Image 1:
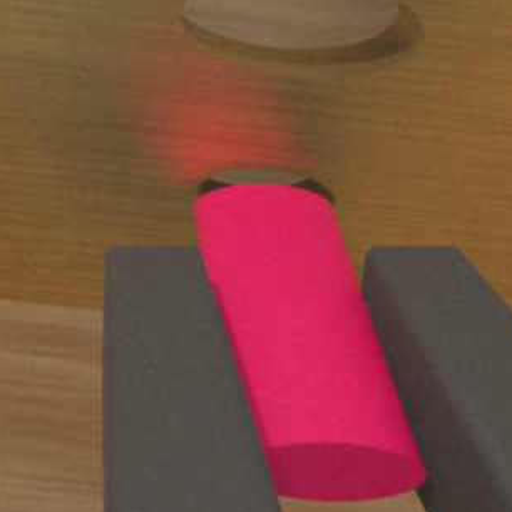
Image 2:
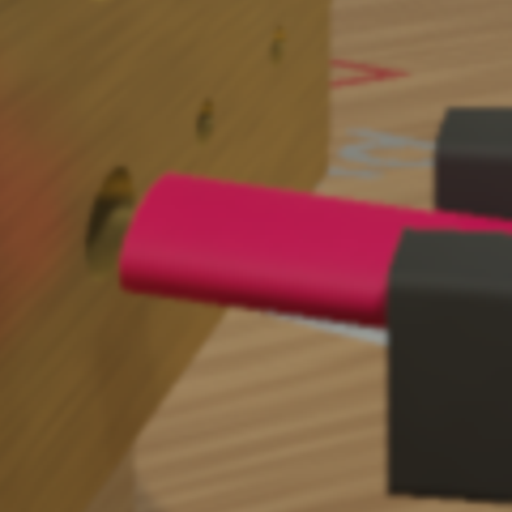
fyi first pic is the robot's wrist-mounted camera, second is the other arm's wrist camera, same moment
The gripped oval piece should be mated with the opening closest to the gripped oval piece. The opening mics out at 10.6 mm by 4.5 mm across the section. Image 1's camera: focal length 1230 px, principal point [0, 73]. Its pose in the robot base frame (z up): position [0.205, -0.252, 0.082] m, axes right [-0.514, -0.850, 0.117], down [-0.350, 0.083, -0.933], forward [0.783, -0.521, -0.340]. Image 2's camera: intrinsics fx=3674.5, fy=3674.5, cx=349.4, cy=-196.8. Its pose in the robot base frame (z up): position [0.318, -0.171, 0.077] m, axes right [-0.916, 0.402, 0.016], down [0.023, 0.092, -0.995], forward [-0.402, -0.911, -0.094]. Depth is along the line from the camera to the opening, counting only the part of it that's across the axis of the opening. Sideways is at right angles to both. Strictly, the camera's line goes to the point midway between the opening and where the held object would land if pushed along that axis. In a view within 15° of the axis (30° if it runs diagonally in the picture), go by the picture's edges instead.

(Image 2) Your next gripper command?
Tilt the gripped oval piece's tail end 6° up in the image, pivoting on its tip. Roll it 7° clockwise, as seen from its tail end. Shift the gripped oval piece 1 mm away from the camera. Then push it straight in.
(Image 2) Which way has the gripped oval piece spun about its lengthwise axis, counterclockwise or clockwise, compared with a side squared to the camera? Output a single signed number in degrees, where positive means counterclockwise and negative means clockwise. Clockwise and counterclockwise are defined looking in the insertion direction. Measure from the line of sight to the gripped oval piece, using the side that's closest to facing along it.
20
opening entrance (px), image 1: [267, 196]
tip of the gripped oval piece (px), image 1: [263, 208]
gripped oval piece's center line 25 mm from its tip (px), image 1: [321, 439]
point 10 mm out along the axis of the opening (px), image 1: [296, 260]
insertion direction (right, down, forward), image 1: [0.00, -0.34, 0.94]
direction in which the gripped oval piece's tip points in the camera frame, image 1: [0.06, -0.42, 0.91]
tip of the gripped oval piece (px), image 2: [149, 231]
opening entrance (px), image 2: [110, 222]
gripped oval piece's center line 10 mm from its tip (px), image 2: [378, 265]
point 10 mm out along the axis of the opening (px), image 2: [341, 232]
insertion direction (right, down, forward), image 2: [-0.99, -0.03, 0.13]
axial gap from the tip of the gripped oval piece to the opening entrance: 2 mm
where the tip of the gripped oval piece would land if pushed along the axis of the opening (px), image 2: [107, 229]
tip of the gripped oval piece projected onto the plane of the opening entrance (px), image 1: [258, 198]
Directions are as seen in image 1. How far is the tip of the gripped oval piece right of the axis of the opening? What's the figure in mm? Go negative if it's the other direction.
-1
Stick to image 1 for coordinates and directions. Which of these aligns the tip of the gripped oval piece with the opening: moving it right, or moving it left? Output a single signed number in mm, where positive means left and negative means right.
-1
